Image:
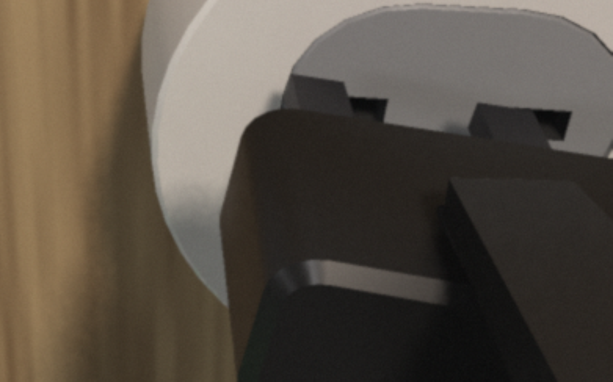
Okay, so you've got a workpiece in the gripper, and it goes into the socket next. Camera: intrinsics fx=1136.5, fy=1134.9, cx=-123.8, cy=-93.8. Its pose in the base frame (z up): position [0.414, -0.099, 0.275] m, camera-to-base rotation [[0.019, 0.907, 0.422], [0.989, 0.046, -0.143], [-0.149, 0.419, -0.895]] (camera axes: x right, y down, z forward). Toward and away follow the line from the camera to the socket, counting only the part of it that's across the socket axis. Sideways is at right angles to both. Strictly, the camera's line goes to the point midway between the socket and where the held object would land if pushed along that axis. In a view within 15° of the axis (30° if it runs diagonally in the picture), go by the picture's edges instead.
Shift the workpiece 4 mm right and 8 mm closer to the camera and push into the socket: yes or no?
No. That move goes the wrong way. Swing the workpiece's back end 3° right, pivoting on its tip. Roll it 5° counterclockwise, as seen from its back end. Shift the workpiece 4 mm right and 8 mm farther from the camera. Then push it straight in.

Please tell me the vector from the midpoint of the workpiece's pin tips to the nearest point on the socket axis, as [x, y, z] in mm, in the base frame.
[4.8, 7.1, 0.0]

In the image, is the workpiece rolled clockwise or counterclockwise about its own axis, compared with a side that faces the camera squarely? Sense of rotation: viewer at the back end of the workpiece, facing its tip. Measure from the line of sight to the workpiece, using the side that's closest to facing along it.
Clockwise

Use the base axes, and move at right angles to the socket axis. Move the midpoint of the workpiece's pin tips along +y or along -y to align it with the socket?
+y

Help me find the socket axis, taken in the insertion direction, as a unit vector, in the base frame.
[0.00, 0.00, -1.00]

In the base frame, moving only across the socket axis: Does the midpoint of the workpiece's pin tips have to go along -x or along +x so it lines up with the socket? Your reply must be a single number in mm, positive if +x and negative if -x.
5

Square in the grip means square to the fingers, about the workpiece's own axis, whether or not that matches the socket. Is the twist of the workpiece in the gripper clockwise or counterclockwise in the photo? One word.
clockwise

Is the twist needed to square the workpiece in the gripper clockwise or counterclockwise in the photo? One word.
counterclockwise

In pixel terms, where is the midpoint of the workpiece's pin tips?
[404, 102]

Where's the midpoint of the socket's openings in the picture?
[447, 118]

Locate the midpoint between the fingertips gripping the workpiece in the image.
[477, 308]

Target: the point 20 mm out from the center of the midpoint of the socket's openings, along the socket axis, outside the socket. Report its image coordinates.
[500, 221]

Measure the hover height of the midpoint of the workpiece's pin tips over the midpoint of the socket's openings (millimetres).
4 mm

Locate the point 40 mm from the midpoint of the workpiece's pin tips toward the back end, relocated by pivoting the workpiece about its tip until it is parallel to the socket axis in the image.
[519, 349]

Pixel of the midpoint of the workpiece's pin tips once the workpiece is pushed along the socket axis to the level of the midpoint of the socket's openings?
[395, 82]
